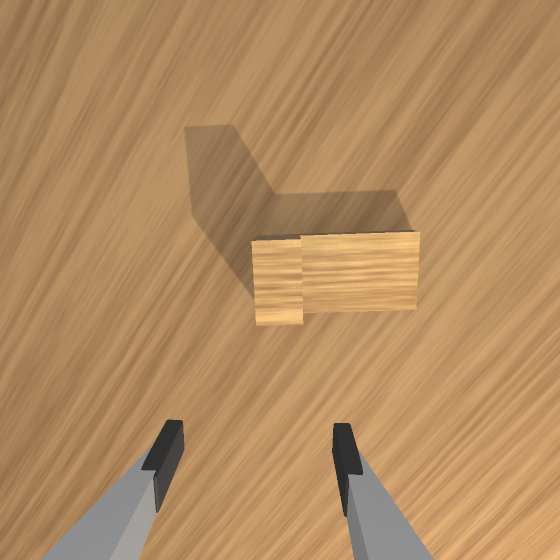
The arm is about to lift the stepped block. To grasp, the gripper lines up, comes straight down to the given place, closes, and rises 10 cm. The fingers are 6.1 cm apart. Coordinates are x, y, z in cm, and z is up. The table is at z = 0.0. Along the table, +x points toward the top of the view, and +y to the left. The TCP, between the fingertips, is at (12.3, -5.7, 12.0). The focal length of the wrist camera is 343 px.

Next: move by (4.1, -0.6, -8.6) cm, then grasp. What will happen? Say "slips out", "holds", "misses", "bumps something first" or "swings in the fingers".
holds

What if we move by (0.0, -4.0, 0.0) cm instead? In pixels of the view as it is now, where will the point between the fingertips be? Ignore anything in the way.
(356, 437)

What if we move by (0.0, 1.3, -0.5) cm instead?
(228, 428)
